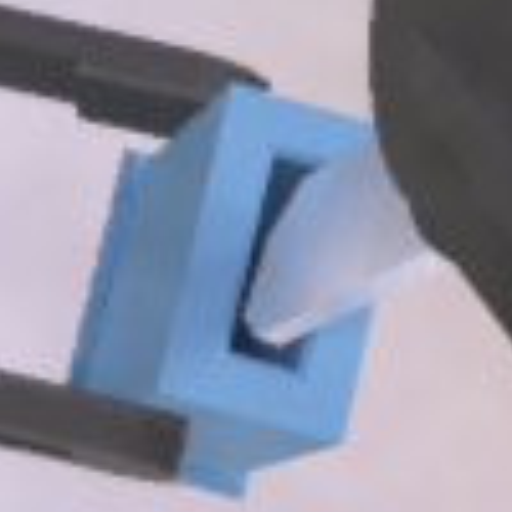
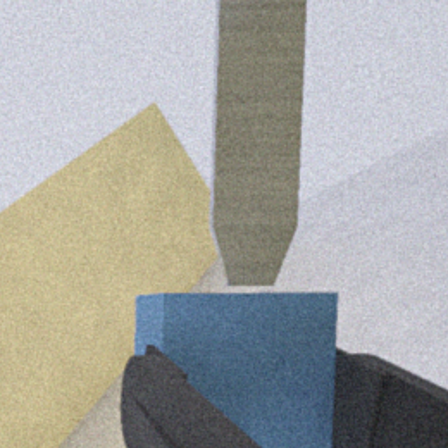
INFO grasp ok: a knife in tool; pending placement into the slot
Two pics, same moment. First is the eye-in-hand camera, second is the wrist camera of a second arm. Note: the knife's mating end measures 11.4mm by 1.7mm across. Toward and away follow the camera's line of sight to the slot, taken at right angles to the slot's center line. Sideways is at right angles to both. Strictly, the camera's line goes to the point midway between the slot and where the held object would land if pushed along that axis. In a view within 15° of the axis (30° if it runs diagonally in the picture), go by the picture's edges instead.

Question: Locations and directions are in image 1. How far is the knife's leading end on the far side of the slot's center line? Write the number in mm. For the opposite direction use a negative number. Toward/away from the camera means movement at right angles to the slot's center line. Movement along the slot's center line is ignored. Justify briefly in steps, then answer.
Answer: Image 1: tip at x=262, y=279, slot at x=287, y=260
Image 2: tip at x=250, y=286, slot at x=231, y=293
Let g be the gap along the axis, d the offset away from image 1's camera, and s the offset downward in image 1
s ≈ 0.2 mm
In image 1 it looks -2.2 mm out along the axis: 0.3 g + 0.96 d = -2.2
In image 2 it looks 1.0 mm out along the axis: 1.0 g - 0.01 d - 0.02 s = 1.0
Solving: g = 1.0 mm, d = -2.6 mm
Answer: -2.6
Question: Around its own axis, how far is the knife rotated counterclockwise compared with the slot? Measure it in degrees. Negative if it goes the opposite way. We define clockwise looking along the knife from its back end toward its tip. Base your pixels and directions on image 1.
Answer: -4
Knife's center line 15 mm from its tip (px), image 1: x=319, y=245
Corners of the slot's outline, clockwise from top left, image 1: x=275, y=152, x=344, y=172, x=298, y=370, x=228, y=350
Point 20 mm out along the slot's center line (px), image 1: x=368, y=213
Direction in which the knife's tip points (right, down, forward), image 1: [-0.05, 0.21, 0.98]
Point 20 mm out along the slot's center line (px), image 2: x=236, y=145
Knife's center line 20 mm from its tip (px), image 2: x=256, y=135
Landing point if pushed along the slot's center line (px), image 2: x=250, y=293
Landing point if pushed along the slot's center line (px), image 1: x=258, y=281
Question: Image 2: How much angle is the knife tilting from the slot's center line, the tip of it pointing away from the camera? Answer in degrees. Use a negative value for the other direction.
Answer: 0
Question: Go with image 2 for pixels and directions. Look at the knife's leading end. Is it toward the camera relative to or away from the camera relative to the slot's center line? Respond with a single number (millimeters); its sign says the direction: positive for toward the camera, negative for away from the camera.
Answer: 0.8
